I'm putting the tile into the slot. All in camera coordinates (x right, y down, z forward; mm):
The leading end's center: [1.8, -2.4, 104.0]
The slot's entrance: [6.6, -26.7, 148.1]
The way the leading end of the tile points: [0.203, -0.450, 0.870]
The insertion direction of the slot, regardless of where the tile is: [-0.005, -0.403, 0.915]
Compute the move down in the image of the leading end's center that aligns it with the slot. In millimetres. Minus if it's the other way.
-4
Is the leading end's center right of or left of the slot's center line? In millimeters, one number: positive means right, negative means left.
-5
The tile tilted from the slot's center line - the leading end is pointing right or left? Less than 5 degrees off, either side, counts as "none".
Right
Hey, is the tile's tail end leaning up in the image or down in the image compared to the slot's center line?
Down
